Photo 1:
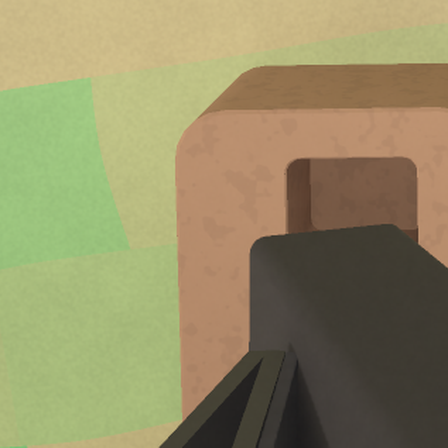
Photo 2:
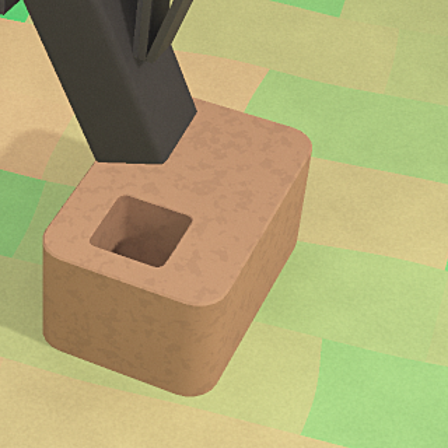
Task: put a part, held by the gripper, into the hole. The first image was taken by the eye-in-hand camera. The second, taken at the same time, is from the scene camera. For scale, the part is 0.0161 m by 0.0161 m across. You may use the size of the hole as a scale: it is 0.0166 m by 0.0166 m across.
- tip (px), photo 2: (147, 137)
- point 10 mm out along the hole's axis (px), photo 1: (343, 252)
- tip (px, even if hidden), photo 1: (326, 306)
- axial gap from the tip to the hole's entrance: 24 mm
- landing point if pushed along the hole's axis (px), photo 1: (351, 222)
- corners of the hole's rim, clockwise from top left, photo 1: (286, 159), (416, 157), (418, 284), (288, 287)
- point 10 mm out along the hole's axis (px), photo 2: (143, 193)
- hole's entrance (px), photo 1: (352, 222)
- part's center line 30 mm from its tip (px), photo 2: (93, 9)

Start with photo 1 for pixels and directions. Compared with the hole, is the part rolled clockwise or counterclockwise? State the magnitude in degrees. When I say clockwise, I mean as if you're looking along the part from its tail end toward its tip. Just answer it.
clockwise, 2°

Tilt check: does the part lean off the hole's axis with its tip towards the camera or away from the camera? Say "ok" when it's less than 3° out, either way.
away

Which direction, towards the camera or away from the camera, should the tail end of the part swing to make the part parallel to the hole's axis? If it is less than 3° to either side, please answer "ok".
away
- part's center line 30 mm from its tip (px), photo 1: (416, 426)
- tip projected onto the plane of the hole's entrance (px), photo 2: (141, 229)
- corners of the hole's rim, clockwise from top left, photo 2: (121, 192), (194, 216), (161, 268), (86, 242)
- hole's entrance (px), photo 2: (140, 229)

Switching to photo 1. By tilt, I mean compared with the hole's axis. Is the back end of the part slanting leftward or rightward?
It slants rightward.

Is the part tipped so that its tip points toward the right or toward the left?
Its tip points toward the left.
